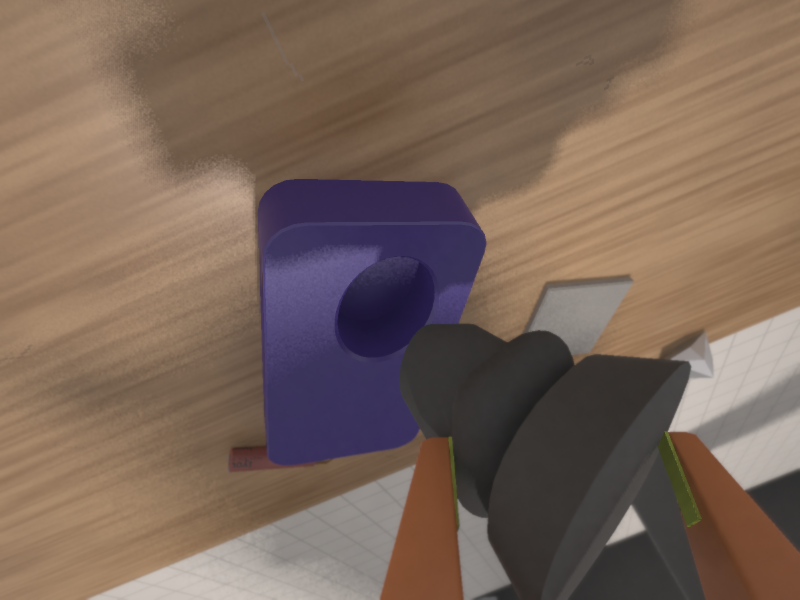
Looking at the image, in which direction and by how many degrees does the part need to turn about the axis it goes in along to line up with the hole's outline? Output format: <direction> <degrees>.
clockwise 8

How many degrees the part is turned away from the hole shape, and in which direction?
8° counterclockwise

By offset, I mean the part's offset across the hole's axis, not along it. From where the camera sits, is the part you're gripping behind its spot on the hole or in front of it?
In front

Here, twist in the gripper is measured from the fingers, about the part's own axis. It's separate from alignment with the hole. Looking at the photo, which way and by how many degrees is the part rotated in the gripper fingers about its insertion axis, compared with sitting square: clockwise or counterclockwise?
counterclockwise, 3°

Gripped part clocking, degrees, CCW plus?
+3°

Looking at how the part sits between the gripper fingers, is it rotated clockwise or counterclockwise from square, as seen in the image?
Counterclockwise

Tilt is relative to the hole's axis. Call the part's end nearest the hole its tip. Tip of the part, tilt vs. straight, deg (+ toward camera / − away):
-3°

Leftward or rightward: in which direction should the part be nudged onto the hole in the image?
Leftward

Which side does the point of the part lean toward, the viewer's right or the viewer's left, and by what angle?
The viewer's left, 30°

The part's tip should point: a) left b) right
b
